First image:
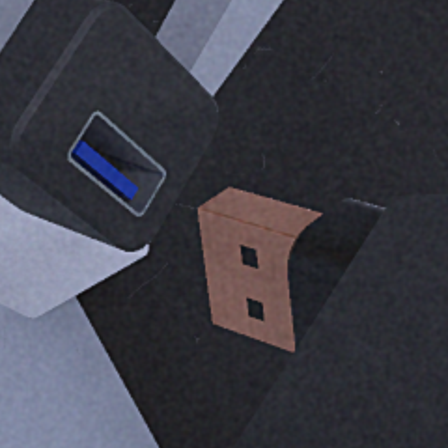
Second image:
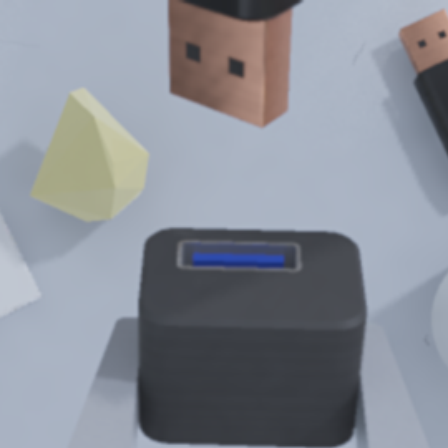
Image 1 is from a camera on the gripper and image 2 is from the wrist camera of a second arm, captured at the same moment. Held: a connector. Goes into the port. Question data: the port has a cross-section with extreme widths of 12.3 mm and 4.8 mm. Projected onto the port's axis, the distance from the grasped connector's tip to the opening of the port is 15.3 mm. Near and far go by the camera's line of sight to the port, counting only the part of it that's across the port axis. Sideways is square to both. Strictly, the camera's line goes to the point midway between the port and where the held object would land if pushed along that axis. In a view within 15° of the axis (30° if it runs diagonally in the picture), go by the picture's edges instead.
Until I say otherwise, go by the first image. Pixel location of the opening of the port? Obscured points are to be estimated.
(118, 165)

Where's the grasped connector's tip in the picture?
(219, 255)

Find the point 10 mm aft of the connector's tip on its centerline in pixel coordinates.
(307, 283)

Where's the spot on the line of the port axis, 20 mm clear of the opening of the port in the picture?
(273, 217)

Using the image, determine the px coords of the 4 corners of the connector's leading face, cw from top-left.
(195, 207), (229, 185), (243, 299), (210, 324)

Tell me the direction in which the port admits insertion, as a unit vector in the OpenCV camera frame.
[-0.82, -0.16, 0.55]

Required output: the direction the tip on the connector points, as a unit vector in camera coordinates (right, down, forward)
[-0.84, -0.14, 0.52]

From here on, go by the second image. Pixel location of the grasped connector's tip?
(227, 103)

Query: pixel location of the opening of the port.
(239, 256)

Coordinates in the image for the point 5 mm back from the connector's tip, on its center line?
(228, 58)

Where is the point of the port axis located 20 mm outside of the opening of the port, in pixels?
(246, 80)

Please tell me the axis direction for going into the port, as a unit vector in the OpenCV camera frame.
[0.00, 0.79, 0.62]

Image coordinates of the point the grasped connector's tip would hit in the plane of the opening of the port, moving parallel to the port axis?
(223, 233)

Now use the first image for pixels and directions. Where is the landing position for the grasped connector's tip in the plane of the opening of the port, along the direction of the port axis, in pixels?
(104, 212)

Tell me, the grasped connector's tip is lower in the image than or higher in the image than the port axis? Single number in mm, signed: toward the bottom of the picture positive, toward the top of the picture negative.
4.6

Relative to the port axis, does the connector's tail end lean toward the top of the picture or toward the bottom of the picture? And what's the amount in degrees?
Up, 2 deg

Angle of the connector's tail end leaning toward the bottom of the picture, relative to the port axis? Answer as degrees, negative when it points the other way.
-2

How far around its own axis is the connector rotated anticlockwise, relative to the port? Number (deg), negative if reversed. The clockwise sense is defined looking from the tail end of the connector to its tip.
-37

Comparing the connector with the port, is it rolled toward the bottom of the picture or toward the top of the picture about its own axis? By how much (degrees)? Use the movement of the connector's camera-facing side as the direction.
Up, 37 deg
